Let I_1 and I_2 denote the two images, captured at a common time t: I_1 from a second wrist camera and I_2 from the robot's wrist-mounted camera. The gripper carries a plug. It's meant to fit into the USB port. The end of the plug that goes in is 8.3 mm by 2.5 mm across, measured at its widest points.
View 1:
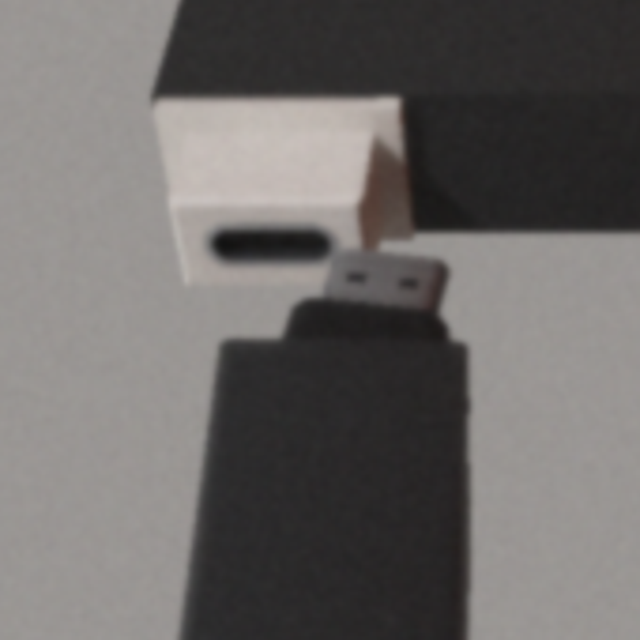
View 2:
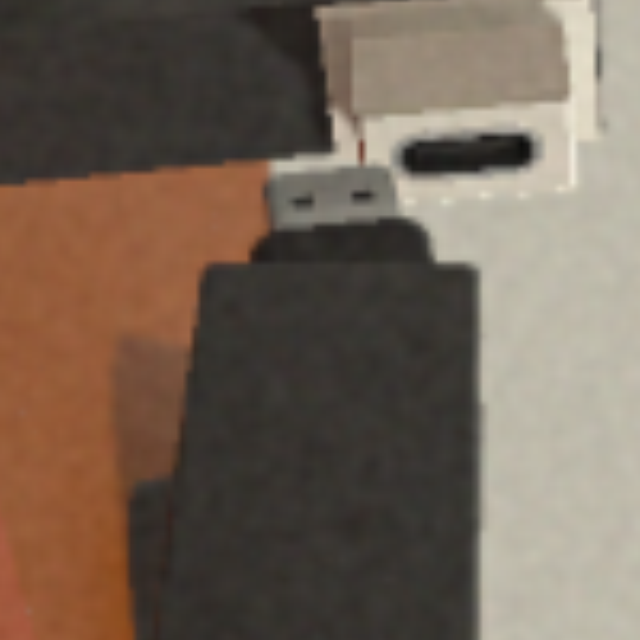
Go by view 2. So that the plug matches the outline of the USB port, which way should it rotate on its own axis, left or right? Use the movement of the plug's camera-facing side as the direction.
left

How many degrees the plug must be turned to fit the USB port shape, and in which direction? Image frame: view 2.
3.6° counterclockwise

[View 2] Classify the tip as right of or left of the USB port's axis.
left

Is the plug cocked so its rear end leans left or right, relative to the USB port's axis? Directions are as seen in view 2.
right

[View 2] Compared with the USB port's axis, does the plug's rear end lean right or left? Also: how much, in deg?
5.6° right
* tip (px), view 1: (392, 264)
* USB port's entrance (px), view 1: (271, 245)
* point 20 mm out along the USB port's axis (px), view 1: (229, 437)
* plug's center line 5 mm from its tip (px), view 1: (378, 310)
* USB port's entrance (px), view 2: (467, 154)
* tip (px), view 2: (328, 182)
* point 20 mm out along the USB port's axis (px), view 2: (483, 368)
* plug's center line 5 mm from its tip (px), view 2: (336, 232)
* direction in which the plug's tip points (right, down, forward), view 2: [-0.18, -0.70, 0.70]
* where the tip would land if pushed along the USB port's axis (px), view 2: (328, 163)
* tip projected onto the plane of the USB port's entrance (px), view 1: (395, 247)

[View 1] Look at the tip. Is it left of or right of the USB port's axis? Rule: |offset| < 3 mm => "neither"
right

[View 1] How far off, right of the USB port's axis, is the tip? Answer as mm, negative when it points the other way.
+9
